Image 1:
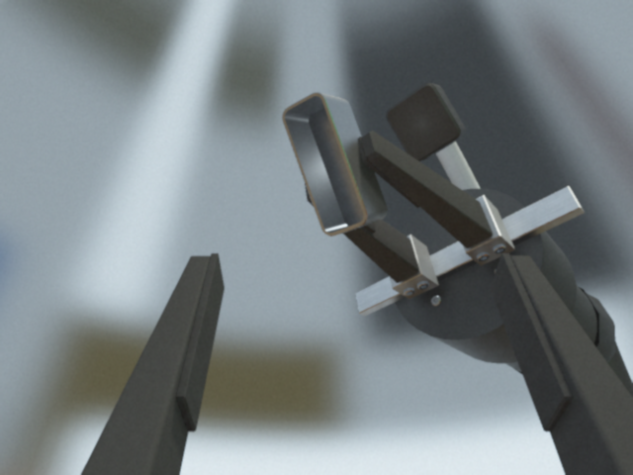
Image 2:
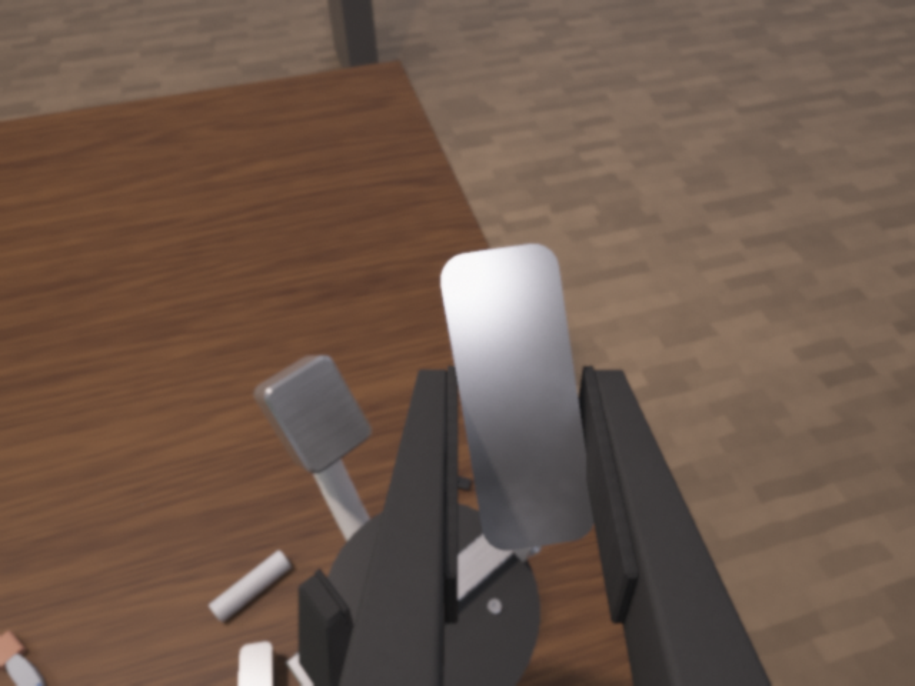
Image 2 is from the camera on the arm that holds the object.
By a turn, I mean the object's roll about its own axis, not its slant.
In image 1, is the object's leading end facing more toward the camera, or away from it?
Toward

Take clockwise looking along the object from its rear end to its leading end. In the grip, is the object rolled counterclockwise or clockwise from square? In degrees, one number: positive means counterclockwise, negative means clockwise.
9.1

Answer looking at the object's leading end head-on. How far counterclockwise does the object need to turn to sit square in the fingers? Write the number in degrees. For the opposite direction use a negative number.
9.1

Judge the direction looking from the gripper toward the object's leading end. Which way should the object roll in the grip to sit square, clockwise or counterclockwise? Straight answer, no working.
Clockwise

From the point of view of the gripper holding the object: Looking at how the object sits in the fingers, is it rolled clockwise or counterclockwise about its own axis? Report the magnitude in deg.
Counterclockwise, 9.1°
